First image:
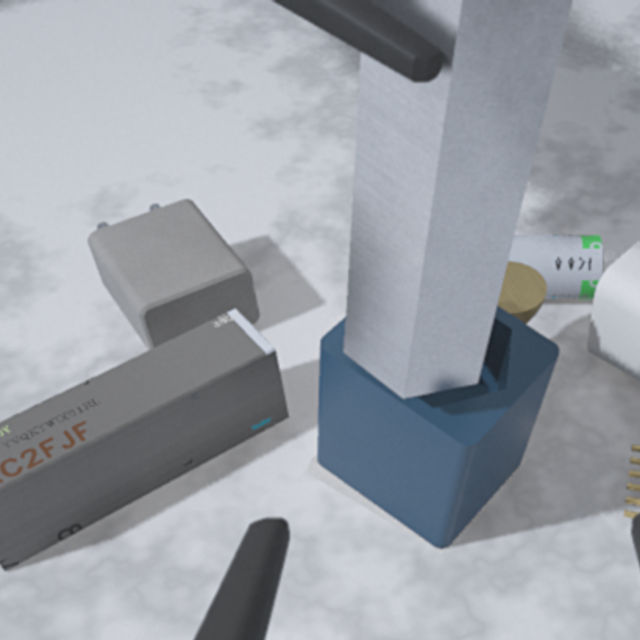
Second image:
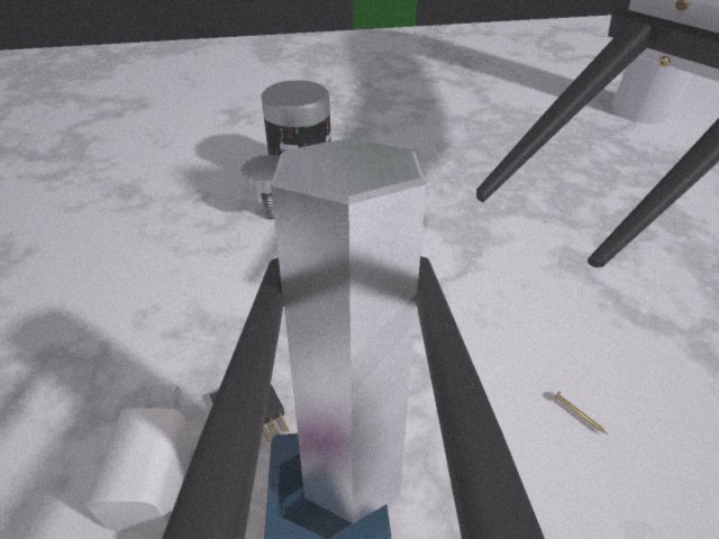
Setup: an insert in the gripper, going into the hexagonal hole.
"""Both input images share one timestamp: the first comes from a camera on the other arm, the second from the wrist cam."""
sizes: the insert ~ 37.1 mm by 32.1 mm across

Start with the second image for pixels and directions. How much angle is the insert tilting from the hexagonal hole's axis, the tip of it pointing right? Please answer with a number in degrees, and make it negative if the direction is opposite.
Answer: 0.0

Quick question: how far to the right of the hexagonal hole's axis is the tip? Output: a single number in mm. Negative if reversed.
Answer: 9.5

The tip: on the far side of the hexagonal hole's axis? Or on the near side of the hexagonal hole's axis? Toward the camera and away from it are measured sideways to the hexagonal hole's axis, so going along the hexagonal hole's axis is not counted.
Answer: near side

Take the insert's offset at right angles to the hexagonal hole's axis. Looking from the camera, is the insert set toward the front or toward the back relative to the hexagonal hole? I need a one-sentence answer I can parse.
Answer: It is set toward the front.

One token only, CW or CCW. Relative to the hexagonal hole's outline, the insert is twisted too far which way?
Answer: CW

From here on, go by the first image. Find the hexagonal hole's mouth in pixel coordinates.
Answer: (442, 346)

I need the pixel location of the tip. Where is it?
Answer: (417, 342)

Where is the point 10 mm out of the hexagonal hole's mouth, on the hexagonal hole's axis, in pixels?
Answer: (447, 318)

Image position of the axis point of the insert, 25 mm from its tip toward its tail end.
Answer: (429, 265)

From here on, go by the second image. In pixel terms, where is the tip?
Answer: (352, 474)

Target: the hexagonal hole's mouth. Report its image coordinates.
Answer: (326, 484)

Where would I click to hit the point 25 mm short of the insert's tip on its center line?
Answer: (351, 428)

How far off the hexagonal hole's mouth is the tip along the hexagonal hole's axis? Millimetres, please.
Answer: 8.1 mm

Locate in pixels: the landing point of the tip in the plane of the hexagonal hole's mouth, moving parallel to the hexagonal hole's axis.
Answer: (352, 487)

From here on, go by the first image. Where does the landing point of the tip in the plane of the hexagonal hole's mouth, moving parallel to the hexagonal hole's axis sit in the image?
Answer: (414, 364)
